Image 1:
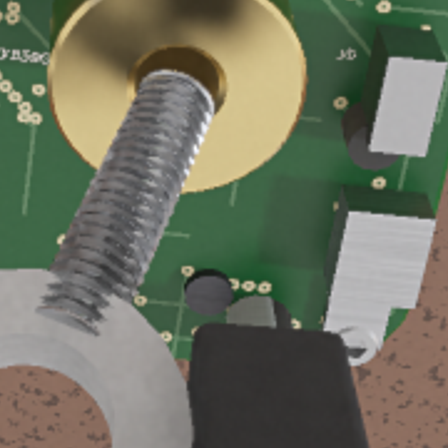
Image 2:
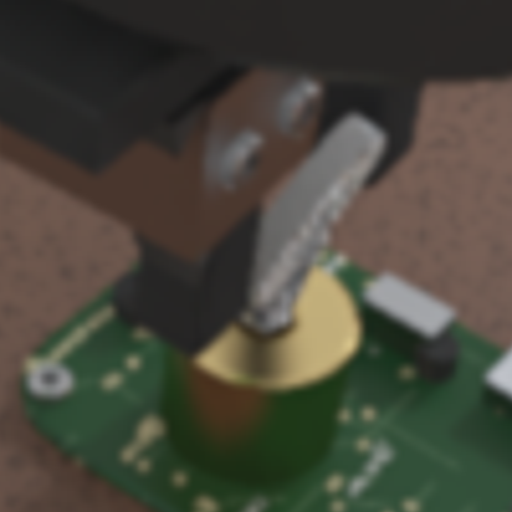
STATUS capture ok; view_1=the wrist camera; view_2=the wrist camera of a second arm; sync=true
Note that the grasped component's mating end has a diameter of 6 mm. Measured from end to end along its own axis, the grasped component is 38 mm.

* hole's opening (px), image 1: (176, 88)
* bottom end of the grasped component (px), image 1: (178, 96)
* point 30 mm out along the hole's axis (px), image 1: (205, 389)
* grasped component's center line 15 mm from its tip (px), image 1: (103, 257)
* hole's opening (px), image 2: (264, 313)
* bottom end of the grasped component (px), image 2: (264, 303)
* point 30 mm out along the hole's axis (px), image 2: (296, 95)
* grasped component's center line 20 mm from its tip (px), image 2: (292, 240)
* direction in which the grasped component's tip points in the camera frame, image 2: [-0.11, 0.36, 0.93]
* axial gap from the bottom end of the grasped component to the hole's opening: 1 mm
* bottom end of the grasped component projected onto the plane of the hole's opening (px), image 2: (263, 313)
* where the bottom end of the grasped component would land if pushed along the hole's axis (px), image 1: (177, 86)

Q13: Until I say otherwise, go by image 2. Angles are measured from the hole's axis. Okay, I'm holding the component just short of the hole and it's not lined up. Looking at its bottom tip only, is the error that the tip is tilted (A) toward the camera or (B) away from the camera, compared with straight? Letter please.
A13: B

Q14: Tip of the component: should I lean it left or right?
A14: Right.

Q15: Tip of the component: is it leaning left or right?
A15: Left.

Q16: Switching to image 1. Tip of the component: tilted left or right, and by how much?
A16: Right by 23°

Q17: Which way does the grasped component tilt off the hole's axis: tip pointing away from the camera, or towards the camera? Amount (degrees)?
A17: 14° towards
